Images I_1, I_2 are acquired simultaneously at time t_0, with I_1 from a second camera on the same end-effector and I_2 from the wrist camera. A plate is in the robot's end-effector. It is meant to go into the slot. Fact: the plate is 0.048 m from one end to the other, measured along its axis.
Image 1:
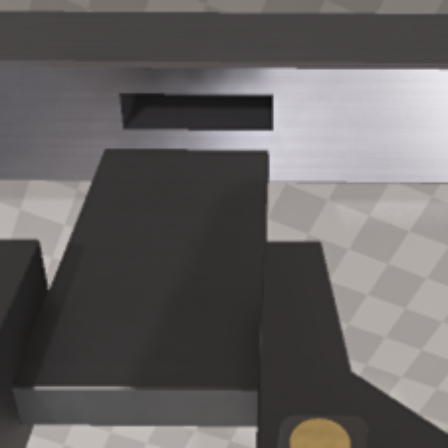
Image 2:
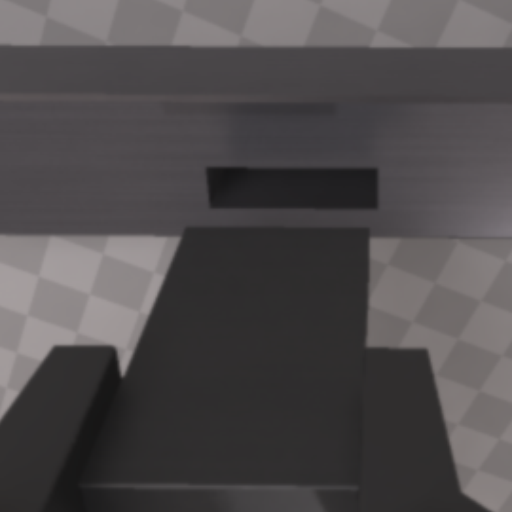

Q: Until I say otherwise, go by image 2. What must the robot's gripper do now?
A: It's lined up and straight, so push it straight in.
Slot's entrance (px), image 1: [197, 112]
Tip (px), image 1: [188, 164]
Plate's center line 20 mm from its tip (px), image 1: [171, 243]
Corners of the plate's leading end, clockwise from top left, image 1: [105, 147], [269, 149], [269, 180], [109, 179]
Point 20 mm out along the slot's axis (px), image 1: [184, 173]
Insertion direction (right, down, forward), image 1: [0.01, -0.52, 0.86]
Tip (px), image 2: [279, 244]
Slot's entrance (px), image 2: [292, 188]
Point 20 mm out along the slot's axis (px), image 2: [278, 254]
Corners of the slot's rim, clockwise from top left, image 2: [205, 167], [378, 168], [378, 209], [209, 208]
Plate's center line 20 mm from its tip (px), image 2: [260, 329]
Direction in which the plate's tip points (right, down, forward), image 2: [0.01, -0.52, 0.86]
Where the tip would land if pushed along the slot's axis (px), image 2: [291, 188]
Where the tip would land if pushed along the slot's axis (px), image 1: [198, 112]
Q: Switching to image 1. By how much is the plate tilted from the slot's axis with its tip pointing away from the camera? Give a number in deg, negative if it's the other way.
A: 0
